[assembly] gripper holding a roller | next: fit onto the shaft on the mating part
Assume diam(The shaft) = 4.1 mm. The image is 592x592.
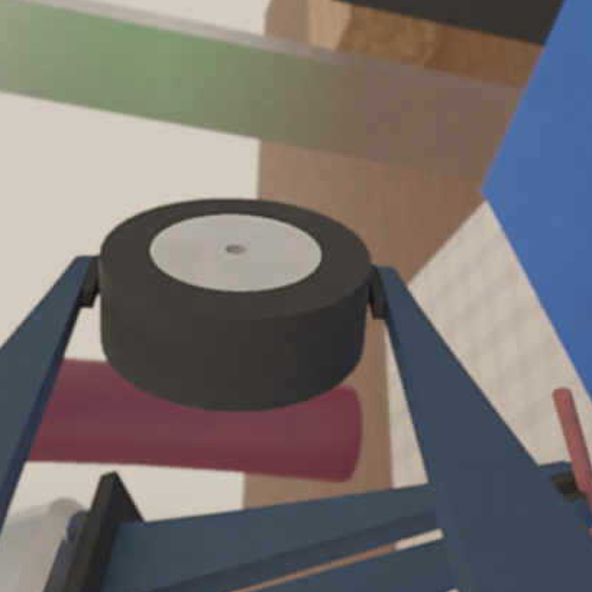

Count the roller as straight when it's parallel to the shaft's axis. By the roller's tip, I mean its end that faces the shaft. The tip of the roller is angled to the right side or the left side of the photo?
It is angled to the left side.

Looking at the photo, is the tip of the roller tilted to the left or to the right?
To the left.

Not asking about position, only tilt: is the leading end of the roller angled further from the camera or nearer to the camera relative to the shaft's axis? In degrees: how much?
1° further

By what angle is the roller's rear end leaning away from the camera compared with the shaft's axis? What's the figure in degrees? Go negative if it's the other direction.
-1

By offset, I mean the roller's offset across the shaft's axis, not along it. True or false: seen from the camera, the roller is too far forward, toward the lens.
False

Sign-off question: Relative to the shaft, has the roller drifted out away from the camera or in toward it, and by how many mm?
Out away from the camera, 5.5 mm

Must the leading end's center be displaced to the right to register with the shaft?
Yes

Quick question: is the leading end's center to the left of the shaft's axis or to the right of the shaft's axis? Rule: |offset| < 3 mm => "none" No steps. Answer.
Left

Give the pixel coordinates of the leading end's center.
[232, 334]

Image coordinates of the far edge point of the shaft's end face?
[558, 387]

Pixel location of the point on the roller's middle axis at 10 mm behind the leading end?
[234, 290]

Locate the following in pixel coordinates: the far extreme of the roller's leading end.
[232, 273]

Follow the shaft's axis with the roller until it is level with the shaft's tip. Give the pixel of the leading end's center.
[283, 463]

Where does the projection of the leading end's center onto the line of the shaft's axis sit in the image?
[522, 254]
